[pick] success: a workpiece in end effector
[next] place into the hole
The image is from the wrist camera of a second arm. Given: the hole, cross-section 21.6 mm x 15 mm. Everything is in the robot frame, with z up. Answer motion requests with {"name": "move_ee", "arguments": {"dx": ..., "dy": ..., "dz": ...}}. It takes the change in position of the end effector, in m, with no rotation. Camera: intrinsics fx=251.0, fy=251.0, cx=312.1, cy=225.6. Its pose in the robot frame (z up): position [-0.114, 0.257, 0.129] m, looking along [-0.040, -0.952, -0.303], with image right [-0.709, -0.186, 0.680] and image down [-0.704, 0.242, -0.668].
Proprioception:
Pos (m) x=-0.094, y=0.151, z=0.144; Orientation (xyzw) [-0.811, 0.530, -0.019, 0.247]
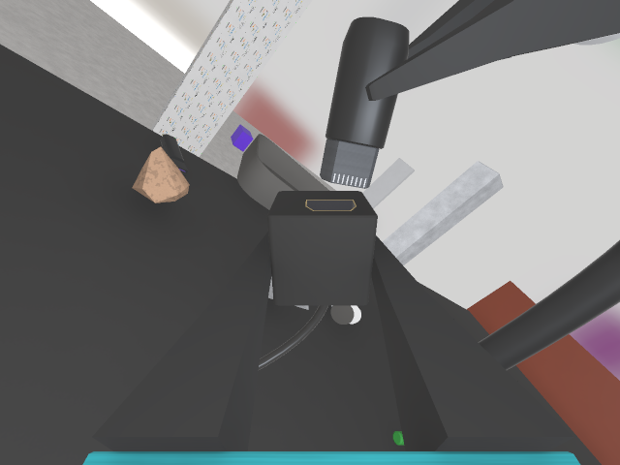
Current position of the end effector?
x=-0.094, y=0.151, z=0.144
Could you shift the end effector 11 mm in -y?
{"name": "move_ee", "arguments": {"dx": 0.000, "dy": -0.011, "dz": 0.000}}
